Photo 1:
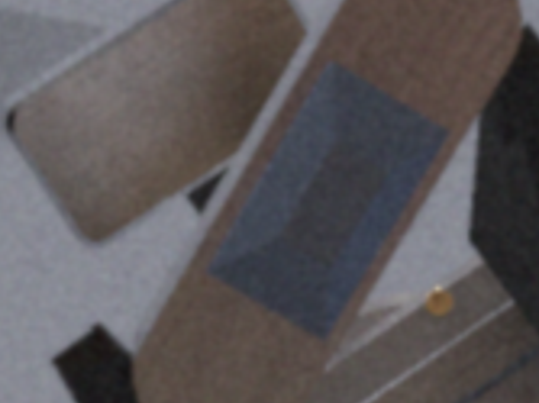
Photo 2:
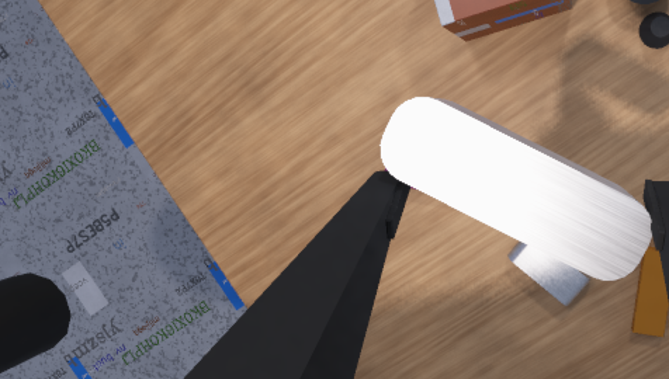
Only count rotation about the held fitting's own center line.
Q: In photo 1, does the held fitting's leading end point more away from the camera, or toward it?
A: Toward
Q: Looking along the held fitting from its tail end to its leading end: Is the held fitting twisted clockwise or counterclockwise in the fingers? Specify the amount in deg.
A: 25 degrees clockwise
